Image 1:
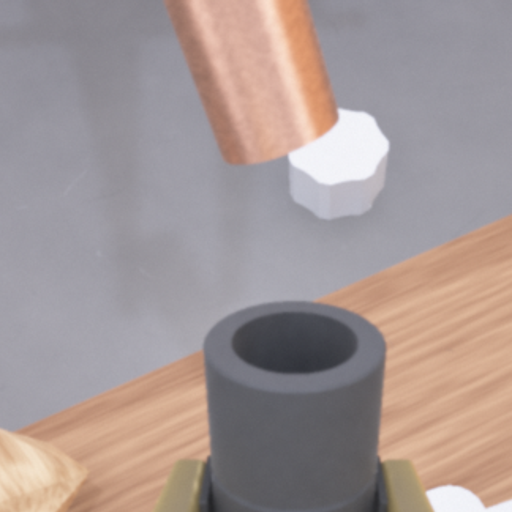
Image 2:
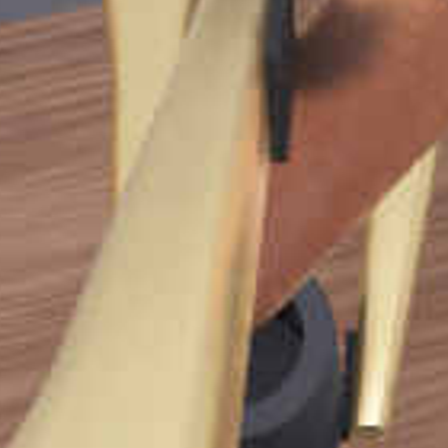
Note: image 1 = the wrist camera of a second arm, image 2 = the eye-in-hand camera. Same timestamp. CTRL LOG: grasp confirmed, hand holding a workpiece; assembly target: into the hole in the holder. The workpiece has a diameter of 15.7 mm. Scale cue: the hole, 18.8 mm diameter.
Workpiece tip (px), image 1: (280, 136)
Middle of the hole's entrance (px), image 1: (294, 341)
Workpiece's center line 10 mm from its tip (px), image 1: (253, 54)
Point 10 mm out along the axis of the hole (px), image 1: (295, 278)
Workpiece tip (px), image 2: (226, 268)
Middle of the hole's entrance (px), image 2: (232, 337)
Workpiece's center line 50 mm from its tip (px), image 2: (347, 112)
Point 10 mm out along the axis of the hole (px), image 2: (225, 315)
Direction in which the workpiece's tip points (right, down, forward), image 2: [-0.30, 0.42, 0.86]
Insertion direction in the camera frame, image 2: [0.02, 0.45, 0.89]
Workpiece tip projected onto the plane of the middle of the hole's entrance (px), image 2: (247, 338)
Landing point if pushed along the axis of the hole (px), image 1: (281, 341)
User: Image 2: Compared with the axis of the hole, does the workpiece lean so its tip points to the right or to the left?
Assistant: Left
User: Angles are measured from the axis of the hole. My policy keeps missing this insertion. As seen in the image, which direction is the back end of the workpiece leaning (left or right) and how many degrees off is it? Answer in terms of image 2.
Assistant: Right, 17 degrees
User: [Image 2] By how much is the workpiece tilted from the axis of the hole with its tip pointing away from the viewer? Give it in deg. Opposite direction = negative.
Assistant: 7
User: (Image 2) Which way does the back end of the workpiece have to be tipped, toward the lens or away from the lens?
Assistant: Away from the lens
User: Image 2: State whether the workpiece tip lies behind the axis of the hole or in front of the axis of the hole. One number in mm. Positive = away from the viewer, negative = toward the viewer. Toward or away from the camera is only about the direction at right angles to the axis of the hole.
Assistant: -1
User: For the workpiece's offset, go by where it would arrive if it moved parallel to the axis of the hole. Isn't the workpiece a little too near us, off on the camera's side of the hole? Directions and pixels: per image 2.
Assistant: Yes
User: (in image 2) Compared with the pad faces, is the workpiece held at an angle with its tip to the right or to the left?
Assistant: Left
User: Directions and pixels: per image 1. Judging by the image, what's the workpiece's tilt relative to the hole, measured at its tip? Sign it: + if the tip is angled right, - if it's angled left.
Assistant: 18°
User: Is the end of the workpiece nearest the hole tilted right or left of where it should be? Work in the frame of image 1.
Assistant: right
